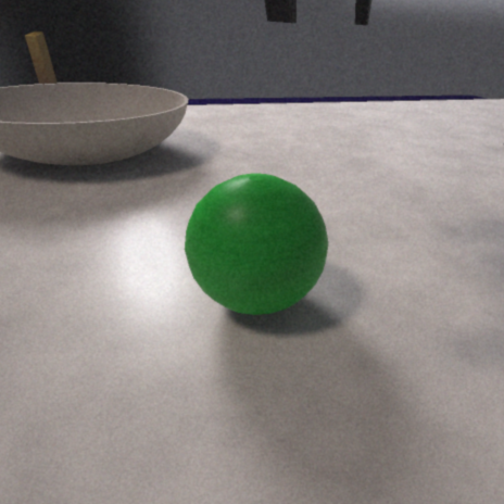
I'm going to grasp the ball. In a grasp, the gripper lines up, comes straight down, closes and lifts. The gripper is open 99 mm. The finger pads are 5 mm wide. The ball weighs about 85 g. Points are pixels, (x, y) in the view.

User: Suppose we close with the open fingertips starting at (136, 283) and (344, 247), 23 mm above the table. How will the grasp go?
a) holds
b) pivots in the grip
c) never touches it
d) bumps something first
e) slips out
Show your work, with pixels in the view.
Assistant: Way in: clear.
The fingers overlap it by 42 mm from their tips.
Width at the pads: 64 mm
Once gripped, the pads press on it head-on.
Weight: about 85 g
Center of mass: (259, 244), 1 mm horizontally from the middle of where it's gripped
The pads can hold that.
Answer: a
